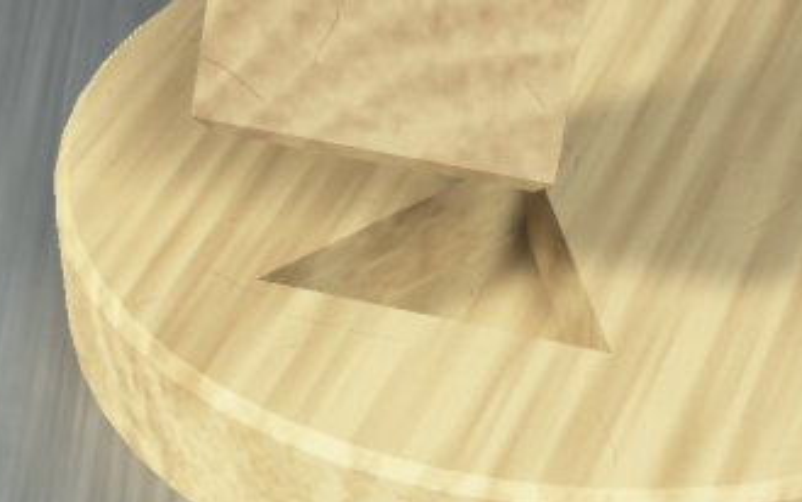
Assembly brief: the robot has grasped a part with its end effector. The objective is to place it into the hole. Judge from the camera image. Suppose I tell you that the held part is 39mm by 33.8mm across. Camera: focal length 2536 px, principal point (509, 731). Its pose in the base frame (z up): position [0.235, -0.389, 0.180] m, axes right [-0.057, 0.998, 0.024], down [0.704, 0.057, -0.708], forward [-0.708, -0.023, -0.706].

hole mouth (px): (465, 257)
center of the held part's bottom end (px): (389, 159)
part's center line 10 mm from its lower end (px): (404, 65)
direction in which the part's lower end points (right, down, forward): [-0.17, 0.95, 0.26]
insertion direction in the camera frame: [-0.02, 0.71, 0.71]
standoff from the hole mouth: 11.9 mm
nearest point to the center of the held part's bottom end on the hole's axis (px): (467, 165)
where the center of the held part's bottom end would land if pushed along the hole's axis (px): (390, 251)
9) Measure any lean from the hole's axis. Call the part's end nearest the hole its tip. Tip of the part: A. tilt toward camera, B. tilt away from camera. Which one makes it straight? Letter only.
B
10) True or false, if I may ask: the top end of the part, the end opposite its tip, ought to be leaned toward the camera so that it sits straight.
True
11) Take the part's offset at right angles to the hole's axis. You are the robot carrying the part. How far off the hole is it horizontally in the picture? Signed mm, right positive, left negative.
-8.4 mm
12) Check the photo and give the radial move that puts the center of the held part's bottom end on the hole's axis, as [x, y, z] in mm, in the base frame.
[0.3, 8.4, 0.0]
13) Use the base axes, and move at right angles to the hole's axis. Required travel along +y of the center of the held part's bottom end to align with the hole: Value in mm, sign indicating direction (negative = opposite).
8.4
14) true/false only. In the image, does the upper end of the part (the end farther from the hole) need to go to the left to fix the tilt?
true
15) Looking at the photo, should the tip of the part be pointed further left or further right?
It should be pointed further right.
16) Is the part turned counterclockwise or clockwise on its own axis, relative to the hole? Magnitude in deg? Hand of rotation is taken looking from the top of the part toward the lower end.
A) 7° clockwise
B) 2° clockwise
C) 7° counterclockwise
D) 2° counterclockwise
C
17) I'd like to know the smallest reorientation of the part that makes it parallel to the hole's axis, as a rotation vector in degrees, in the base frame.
[7, 30, 0]
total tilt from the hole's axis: 31°
